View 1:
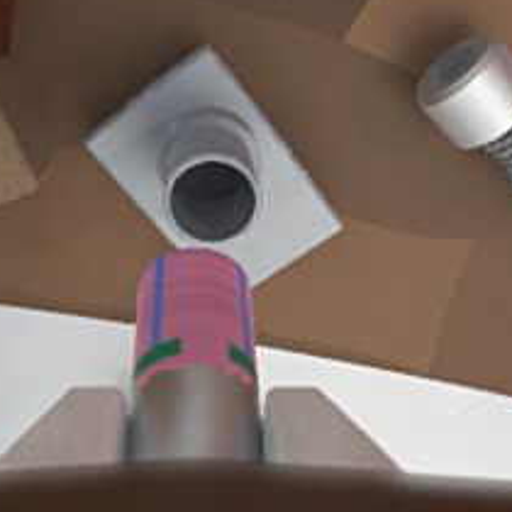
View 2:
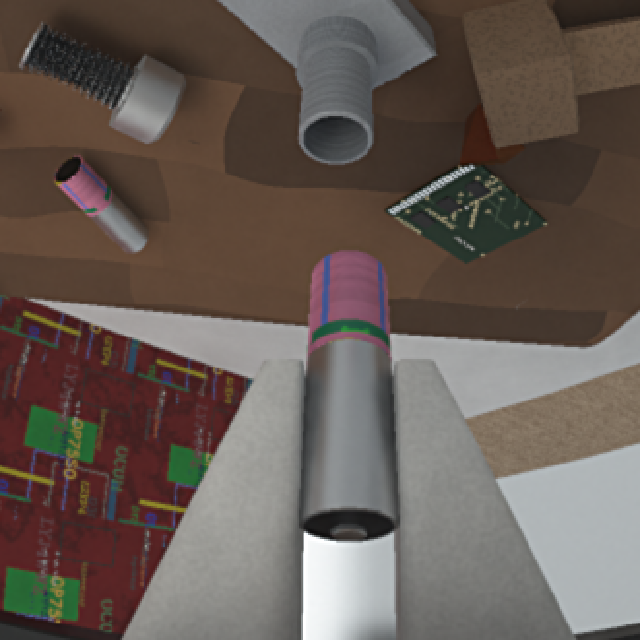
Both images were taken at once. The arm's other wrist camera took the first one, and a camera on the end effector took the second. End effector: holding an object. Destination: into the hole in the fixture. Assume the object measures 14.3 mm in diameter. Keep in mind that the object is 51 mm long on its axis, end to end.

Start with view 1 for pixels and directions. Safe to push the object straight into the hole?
No. Tilt the object's back end 13.5° toward the camera, pivoting on its tip. Move the object 3.1 mm right. Then push it straight in.
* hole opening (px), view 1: [212, 202]
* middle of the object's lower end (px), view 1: [194, 290]
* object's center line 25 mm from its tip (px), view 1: [194, 439]
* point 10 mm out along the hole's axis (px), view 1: [213, 220]
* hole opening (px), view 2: [335, 139]
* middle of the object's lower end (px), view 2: [349, 276]
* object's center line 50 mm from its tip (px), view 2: [348, 528]
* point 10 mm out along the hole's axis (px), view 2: [335, 171]
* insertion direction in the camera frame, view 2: [0.00, -0.87, 0.50]
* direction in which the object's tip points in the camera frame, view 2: [0.00, -0.73, 0.69]
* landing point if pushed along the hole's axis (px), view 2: [349, 139]
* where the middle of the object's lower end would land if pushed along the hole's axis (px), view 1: [194, 202]
